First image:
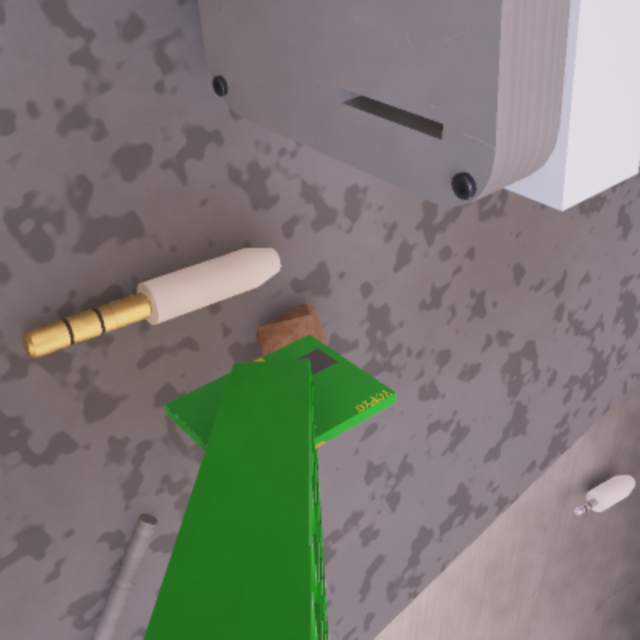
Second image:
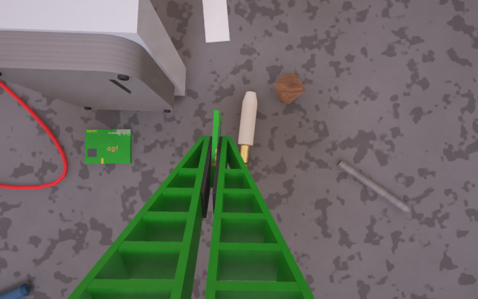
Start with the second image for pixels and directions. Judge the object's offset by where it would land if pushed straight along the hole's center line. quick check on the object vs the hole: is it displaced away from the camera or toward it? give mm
toward the camera, 12.4 mm
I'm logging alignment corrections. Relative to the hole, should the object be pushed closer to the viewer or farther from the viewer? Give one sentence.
It should be pushed farther from the viewer.
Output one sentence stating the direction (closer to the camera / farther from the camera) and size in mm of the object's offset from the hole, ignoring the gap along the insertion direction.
The object is 12.4 mm closer to the camera.
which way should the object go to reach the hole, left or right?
left
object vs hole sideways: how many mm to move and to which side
43.0 mm, left
